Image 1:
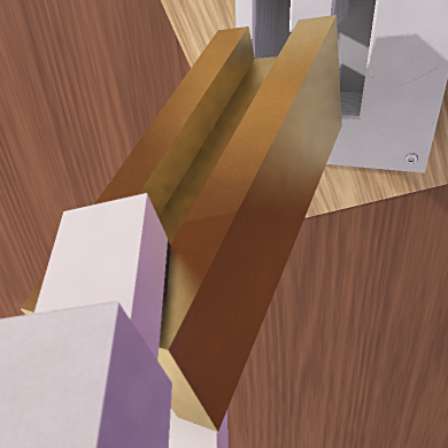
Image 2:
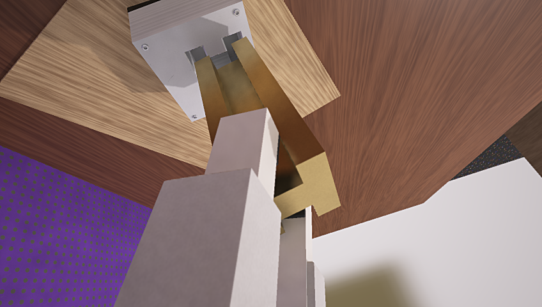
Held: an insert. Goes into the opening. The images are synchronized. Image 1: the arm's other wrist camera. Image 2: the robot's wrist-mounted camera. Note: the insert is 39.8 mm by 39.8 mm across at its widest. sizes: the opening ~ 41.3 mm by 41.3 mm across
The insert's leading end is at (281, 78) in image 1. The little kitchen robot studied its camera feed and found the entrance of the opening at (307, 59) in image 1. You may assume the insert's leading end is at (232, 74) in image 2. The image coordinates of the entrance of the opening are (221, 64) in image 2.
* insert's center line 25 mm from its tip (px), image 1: (258, 121)
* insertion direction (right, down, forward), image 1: [0.47, -0.58, 0.67]
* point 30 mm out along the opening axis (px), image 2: (232, 92)
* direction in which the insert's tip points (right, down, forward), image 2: [-0.30, -0.65, 0.70]
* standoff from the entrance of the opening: 16.1 mm
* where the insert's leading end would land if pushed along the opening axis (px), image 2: (227, 59)
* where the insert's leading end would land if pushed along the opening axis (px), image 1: (293, 66)
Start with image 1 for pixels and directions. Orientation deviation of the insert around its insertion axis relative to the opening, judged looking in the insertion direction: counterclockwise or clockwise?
counterclockwise
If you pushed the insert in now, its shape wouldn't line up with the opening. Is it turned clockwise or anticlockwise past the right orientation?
It's turned anticlockwise past it.
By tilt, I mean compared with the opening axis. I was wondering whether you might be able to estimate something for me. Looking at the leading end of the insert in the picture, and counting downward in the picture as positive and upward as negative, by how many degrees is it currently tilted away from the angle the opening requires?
-16°
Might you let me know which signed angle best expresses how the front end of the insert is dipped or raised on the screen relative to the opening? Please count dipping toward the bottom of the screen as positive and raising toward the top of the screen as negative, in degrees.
-16°
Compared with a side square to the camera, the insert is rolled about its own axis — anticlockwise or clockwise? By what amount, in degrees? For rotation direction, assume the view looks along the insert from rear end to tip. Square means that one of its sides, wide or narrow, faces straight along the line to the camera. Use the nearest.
34° anticlockwise
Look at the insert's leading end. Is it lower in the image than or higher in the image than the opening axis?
lower
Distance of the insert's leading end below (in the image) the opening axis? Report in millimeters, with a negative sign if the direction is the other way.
3.2
